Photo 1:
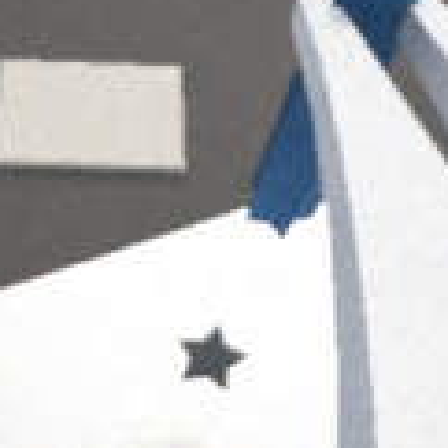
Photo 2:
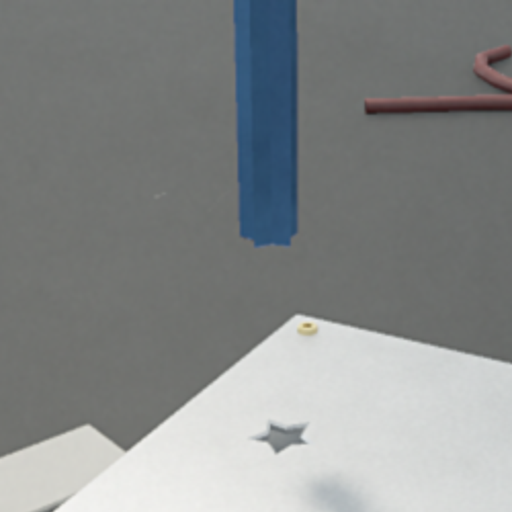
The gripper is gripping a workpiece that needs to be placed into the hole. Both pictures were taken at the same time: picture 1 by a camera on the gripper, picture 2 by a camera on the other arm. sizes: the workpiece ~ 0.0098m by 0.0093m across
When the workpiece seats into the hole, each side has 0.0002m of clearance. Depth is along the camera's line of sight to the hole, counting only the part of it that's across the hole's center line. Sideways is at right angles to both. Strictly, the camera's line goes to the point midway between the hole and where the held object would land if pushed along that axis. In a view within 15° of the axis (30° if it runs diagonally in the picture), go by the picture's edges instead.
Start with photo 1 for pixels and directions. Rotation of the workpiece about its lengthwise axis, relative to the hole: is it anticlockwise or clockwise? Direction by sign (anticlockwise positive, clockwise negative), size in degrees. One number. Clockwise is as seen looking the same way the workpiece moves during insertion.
-17
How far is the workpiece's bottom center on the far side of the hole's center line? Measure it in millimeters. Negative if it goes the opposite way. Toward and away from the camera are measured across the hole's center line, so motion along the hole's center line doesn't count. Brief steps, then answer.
Photo 1: bottom at [276, 210], hole at [211, 357]
Photo 2: bottom at [269, 239], hole at [283, 435]
Let g be the gap along the axis, d the offset away from photo 1's camera, and s the offset to the right in photo 1
s ≈ 1.2 mm
In photo 1 it looks 20.9 mm out along the axis: 0.41 g + 0.91 d - 0.01 s = 20.9
In photo 2 it looks 32.7 mm out along the axis: 0.85 g + 0.5 d + 0.14 s = 32.7
Solving: g = 33.7 mm, d = 7.8 mm
Answer: 7.8
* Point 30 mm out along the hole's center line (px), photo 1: [244, 268]
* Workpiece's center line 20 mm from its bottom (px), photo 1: [314, 126]
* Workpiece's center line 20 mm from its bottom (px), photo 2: [268, 118]
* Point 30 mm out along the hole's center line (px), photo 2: [277, 278]
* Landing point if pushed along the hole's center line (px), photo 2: [277, 412]
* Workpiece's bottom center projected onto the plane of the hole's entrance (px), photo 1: [236, 315]
